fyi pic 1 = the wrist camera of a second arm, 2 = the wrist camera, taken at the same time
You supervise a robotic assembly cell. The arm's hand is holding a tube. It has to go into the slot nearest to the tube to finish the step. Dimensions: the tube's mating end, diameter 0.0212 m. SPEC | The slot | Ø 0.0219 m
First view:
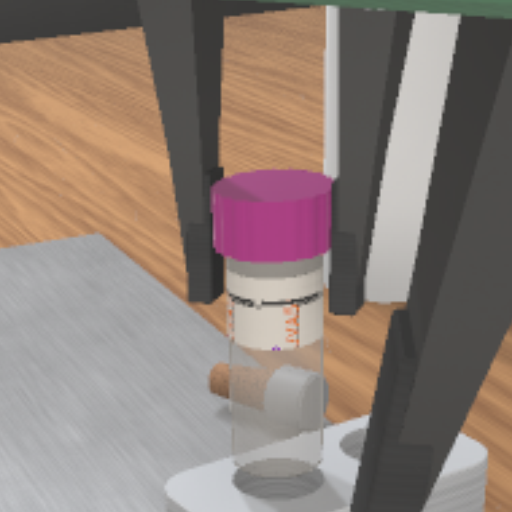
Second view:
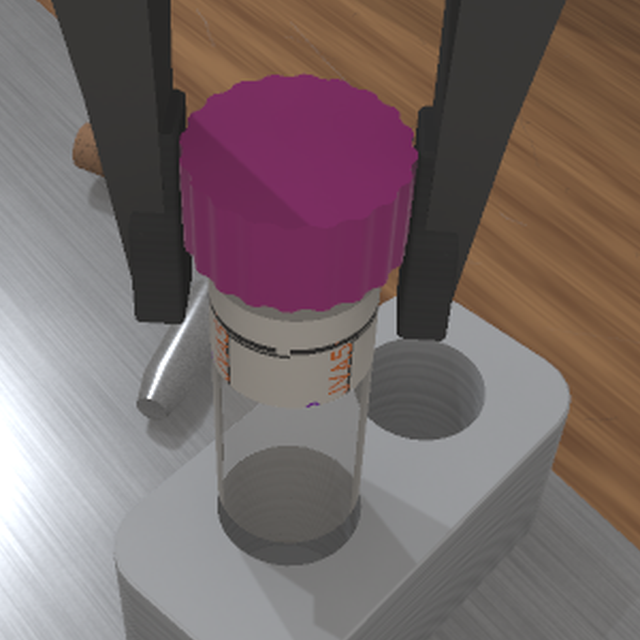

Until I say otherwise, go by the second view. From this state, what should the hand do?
It's lined up and straight, so push it straight in.

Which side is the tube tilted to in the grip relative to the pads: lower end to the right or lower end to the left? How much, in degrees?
0°
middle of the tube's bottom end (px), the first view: (277, 460)
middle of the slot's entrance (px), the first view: (278, 478)
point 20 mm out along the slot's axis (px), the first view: (278, 400)
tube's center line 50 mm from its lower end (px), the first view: (274, 254)
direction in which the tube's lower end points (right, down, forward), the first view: [0.06, 0.86, 0.50]
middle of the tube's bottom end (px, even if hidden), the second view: (288, 485)
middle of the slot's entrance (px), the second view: (289, 503)
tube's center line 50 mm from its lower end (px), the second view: (295, 244)
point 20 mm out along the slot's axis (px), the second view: (293, 422)
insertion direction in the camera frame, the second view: [-0.06, 0.66, 0.75]
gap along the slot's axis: 4.7 mm
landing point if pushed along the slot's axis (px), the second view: (288, 503)
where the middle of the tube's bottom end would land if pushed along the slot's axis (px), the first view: (277, 478)

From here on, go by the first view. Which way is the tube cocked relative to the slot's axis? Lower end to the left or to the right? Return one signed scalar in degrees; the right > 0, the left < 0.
1
